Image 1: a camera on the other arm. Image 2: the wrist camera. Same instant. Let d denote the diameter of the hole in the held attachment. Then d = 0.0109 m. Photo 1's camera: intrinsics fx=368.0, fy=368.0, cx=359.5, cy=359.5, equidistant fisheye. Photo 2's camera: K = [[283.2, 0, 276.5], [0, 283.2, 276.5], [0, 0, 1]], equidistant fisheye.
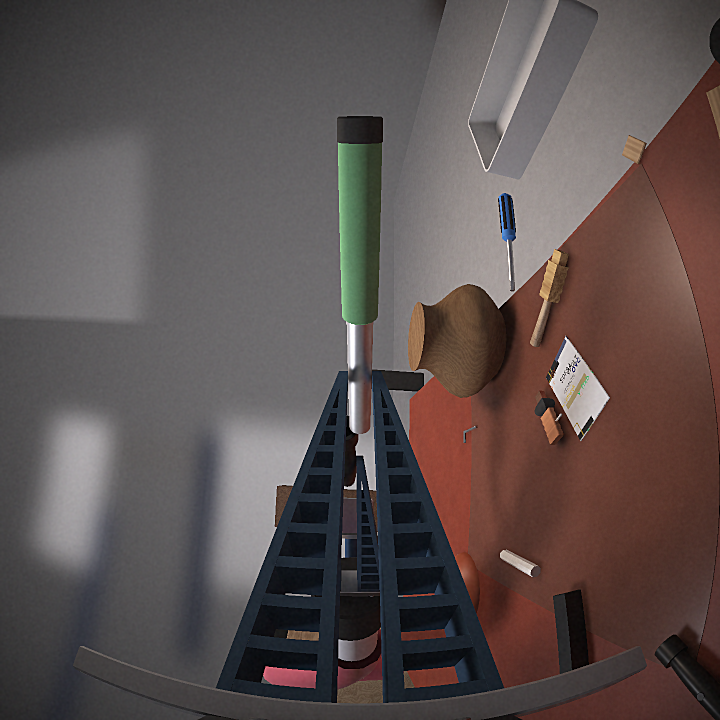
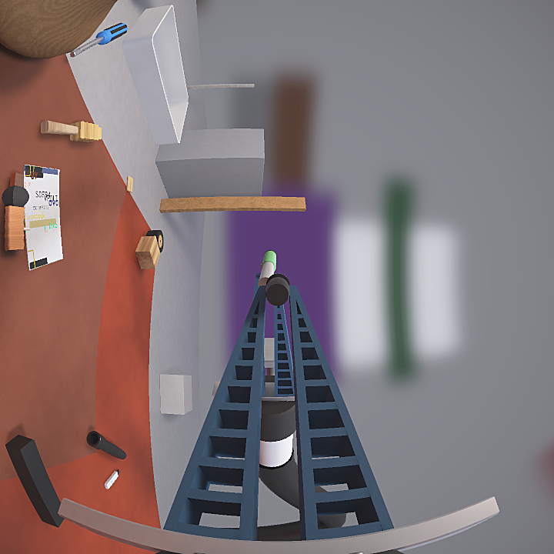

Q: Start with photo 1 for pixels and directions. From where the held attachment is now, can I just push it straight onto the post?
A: No. Tilt the held attachment's tail end 10.3° to the near side, pivoting on its leading end. Shift the held attachment 8.4 mm right and 0.7 mm to the near side. Then push it straight on.
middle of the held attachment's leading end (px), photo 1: [342, 427]
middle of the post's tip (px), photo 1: [359, 426]
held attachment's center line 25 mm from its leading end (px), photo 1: [344, 450]
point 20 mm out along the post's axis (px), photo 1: [359, 450]
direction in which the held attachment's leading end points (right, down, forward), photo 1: [0.00, -0.66, -0.76]
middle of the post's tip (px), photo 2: [265, 284]
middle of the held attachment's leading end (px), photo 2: [277, 284]
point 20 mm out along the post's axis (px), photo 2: [264, 292]
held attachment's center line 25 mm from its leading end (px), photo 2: [277, 287]
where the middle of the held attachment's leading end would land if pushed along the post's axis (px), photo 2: [277, 283]
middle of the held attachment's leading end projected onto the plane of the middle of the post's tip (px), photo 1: [342, 425]
